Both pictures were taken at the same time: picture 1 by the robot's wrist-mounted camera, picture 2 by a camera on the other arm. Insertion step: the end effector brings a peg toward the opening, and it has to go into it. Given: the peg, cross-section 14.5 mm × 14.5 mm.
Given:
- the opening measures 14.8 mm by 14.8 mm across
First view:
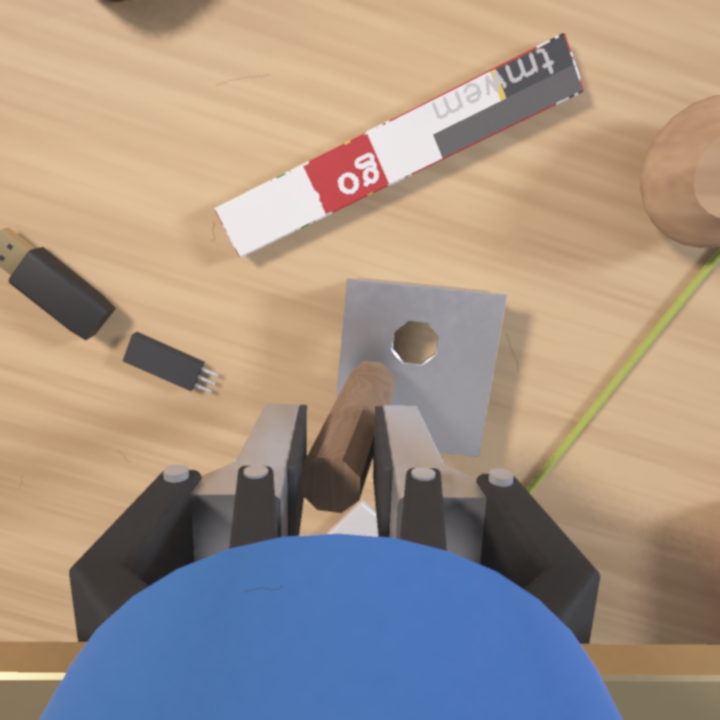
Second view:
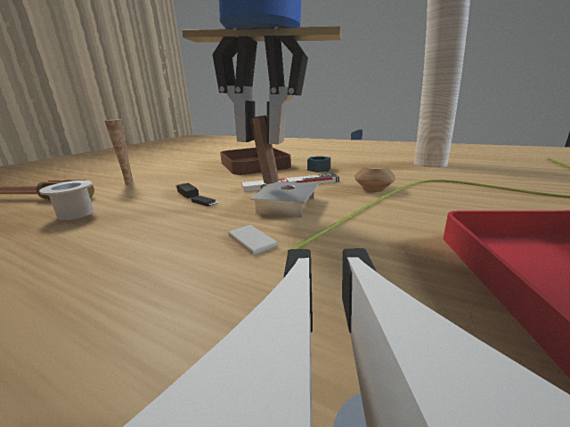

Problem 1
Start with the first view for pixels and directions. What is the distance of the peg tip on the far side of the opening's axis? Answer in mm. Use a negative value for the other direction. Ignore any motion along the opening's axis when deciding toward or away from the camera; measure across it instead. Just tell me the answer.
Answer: +10.1
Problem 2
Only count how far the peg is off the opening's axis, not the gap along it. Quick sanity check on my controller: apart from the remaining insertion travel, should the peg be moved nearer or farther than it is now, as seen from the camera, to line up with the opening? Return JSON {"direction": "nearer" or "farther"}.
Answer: {"direction": "nearer"}
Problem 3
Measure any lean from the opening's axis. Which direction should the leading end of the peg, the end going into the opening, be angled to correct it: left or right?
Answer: left
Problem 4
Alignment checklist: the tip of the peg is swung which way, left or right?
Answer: right
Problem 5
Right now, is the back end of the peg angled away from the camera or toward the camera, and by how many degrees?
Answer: Away from the camera, 2 degrees
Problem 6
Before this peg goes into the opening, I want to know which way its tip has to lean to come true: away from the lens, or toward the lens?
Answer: Away from the lens
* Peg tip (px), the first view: (372, 382)
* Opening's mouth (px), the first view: (415, 343)
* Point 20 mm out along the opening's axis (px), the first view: (418, 361)
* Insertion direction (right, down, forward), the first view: [0.04, -0.31, 0.95]
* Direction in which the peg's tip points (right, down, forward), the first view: [0.18, -0.35, 0.92]
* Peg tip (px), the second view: (271, 181)
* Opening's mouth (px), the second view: (287, 187)
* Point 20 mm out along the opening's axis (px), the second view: (287, 168)
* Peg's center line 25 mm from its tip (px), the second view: (266, 157)
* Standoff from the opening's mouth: 9.1 mm
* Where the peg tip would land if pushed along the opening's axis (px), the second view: (272, 190)
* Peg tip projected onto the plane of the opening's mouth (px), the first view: (372, 373)
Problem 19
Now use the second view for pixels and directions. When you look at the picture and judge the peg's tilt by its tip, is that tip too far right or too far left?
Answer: The tip is too far right.
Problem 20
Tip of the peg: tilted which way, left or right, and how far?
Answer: 8° to the right
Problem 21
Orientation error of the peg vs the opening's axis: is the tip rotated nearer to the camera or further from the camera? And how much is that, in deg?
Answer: Further, 1 degree
